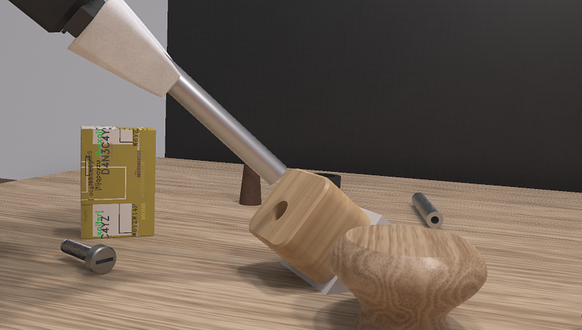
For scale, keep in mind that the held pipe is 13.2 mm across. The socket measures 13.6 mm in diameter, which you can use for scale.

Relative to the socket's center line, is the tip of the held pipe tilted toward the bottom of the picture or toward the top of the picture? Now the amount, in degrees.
1.5° down

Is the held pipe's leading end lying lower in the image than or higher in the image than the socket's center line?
higher

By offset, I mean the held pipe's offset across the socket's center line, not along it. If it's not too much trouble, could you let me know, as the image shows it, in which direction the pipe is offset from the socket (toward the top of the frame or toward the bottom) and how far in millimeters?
Toward the top of the frame, 14.0 mm

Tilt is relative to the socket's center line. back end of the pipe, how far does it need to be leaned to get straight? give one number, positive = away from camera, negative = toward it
-10.5°

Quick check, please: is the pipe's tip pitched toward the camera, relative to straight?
Yes
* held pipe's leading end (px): (277, 175)
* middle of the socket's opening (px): (278, 211)
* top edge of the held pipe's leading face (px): (286, 166)
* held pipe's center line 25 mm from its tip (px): (243, 143)
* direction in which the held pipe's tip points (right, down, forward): [0.71, 0.66, 0.24]

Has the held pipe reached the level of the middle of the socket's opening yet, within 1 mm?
no
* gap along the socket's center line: 12.9 mm
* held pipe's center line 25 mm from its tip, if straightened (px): (243, 145)
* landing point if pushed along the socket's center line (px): (294, 190)
